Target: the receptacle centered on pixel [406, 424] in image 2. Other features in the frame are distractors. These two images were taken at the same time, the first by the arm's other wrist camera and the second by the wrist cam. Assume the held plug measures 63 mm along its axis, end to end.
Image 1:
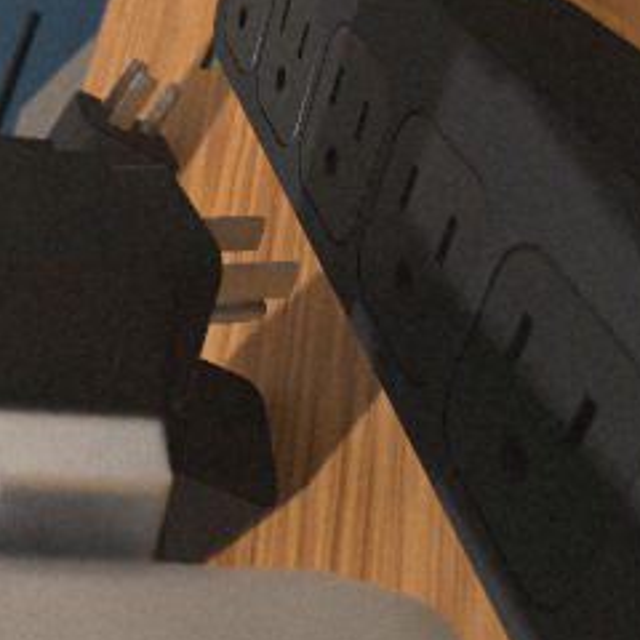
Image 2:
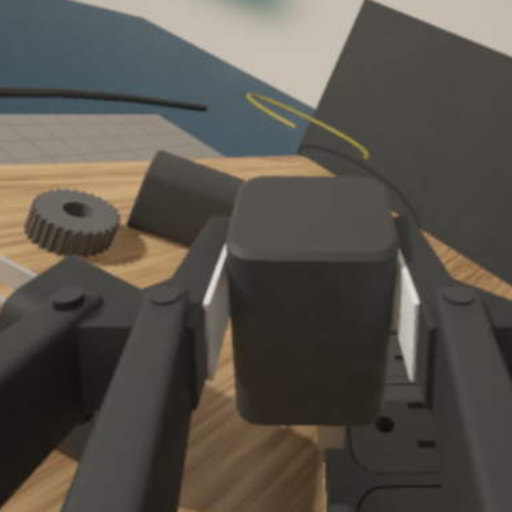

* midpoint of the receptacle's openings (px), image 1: (340, 131)
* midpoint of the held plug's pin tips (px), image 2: (309, 420)
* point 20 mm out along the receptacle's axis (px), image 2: (409, 358)
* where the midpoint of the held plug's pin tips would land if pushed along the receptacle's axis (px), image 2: (309, 445)
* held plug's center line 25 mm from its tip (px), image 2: (310, 346)
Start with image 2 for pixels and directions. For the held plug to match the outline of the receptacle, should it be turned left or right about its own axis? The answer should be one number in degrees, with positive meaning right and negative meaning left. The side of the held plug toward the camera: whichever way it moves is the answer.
1.0
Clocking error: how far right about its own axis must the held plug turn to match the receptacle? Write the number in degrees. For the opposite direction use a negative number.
1.0
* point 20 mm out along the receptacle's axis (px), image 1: (223, 119)
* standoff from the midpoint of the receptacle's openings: 7 mm
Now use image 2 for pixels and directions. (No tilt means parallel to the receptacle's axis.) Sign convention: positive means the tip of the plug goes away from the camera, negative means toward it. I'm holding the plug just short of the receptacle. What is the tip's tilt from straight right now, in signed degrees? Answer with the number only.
10.9
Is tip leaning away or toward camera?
away
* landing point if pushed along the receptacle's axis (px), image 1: (312, 283)
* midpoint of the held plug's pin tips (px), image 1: (269, 280)
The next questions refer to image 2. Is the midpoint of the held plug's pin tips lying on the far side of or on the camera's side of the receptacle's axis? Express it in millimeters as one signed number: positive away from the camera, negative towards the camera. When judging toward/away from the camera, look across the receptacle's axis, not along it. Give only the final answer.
-10
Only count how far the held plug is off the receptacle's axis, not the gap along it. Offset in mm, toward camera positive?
10 mm
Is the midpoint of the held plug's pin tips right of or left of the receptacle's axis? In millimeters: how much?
25 mm left
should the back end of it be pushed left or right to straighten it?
left
